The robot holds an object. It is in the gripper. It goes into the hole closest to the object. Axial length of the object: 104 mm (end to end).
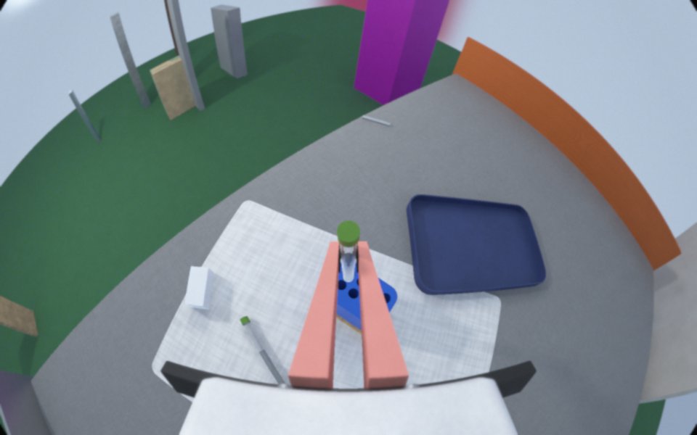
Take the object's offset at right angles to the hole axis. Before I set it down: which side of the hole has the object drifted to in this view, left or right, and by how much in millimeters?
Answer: Right, 4 millimeters
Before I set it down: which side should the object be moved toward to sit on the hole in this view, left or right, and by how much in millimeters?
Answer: Left, 4 millimeters
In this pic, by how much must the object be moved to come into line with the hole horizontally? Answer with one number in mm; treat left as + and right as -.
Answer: +4 mm
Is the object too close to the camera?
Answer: Yes.
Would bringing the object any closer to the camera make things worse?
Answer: Yes
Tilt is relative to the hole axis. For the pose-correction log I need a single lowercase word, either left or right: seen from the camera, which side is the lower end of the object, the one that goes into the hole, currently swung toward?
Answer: right
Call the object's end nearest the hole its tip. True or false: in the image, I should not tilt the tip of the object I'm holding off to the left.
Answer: False
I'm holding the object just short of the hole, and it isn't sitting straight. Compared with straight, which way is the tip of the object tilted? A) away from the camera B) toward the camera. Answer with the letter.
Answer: A
